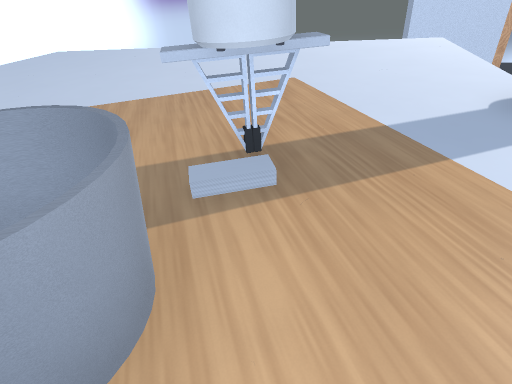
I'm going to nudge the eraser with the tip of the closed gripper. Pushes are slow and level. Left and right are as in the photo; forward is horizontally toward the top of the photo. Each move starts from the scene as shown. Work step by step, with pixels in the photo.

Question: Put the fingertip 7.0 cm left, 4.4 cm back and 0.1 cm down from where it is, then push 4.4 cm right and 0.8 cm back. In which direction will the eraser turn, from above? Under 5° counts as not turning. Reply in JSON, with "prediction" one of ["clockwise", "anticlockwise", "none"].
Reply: Center of mass: [232, 175]
Path: [141, 187] to [209, 190]
Looking along the push, its line passes 1.6 cm right of the center of mass.
Pushing on the right turns it counterclockwise.
Answer: {"prediction": "anticlockwise"}

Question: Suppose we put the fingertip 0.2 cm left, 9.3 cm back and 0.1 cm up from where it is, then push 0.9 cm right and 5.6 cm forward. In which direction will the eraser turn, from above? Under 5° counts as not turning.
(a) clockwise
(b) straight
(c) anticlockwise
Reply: Center of mass: [232, 175]
Path: [246, 231] to [263, 173]
Looking along the push, its line passes 2.0 cm right of the center of mass.
Pushing on the right turns it counterclockwise.
Answer: c

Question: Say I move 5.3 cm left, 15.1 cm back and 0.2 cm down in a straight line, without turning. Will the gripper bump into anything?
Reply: Path of the gripper's tip: [253, 150] to [94, 353]
Height above the table: 0.5 cm to 0.3 cm
After 2.4 cm, a finger hits the eraser at [234, 168].
Answer: Yes

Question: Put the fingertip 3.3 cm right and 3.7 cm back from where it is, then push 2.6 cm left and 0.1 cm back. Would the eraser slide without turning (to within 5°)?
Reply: Center of mass: [232, 175]
Path: [304, 170] to [263, 174]
The line of the push goes through the center of mass.
That leaves almost no lever to turn it.
Answer: Yes

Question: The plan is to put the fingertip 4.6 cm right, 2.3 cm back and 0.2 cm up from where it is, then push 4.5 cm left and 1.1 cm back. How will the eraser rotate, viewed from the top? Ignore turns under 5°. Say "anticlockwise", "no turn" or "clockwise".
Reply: Center of mass: [232, 175]
Path: [321, 158] to [254, 169]
The line of the push goes through the center of mass.
That leaves almost no lever to turn it.
Answer: no turn

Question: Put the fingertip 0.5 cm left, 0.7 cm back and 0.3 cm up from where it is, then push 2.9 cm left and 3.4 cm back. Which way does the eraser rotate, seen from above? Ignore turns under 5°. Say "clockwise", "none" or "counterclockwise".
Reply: Center of mass: [232, 175]
Path: [245, 151] to [198, 177]
Looking along the push, its line passes 1.4 cm right of the center of mass.
Pushing on the right turns it counterclockwise.
Answer: counterclockwise
